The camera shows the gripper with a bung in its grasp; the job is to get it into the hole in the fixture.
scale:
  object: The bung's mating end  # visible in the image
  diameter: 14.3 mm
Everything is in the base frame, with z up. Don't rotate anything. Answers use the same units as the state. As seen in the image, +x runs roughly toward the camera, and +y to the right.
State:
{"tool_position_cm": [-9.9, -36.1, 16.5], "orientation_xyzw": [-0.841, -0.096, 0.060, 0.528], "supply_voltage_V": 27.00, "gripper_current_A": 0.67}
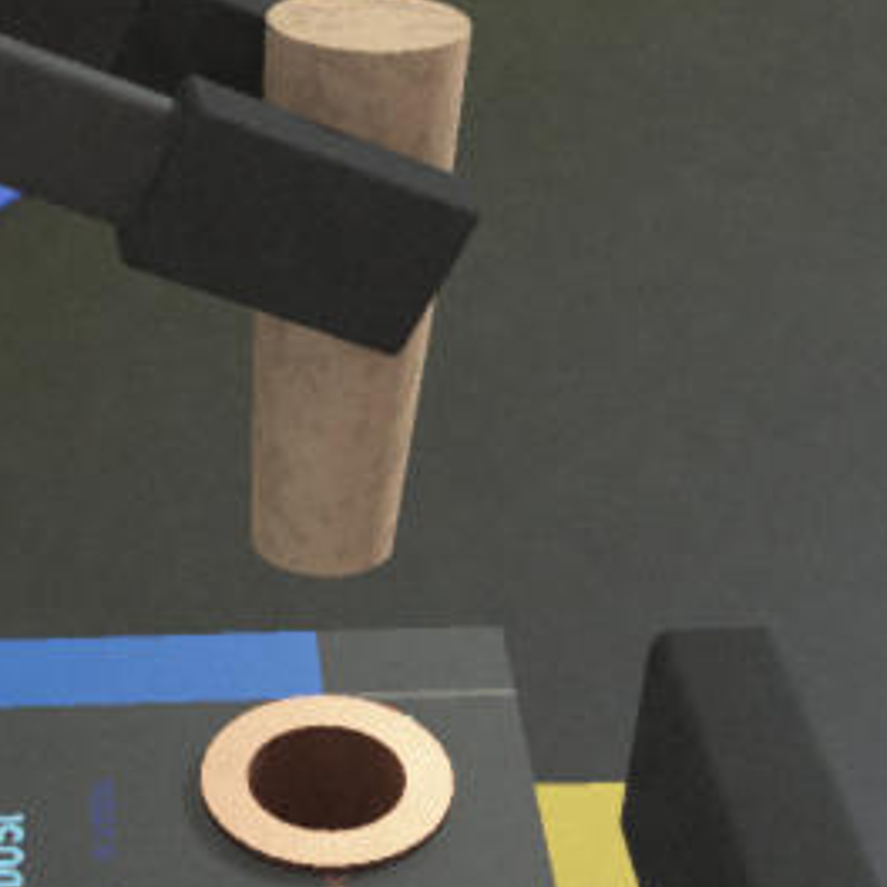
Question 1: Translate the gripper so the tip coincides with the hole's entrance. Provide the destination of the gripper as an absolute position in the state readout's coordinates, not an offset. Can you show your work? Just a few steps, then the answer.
Now at [-9.9, -36.1, 16.5]
Move by [0.0, 0.2, -2.8]
x: -9.9 + 0.0 = -9.9
y: -36.1 + 0.2 = -35.9
z: 16.5 - 2.8 = 13.7
Answer: [-9.9, -35.9, 13.7]
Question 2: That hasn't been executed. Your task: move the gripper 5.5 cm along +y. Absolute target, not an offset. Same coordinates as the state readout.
[-9.9, -30.6, 16.5]
